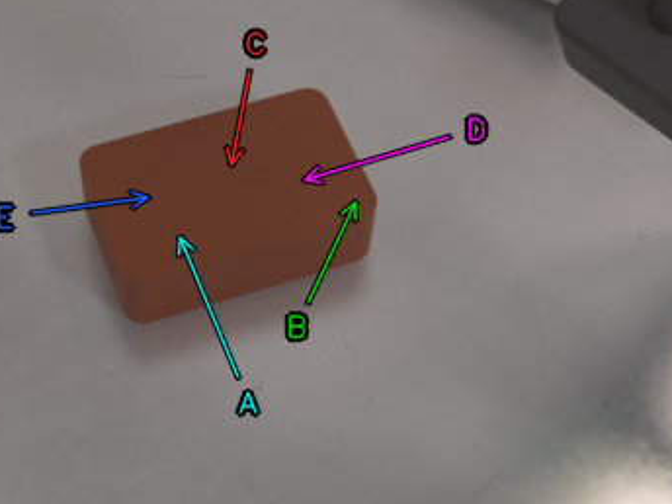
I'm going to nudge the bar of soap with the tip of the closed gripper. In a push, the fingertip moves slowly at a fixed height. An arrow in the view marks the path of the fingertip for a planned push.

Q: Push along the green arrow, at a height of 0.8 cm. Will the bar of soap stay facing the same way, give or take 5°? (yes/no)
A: no
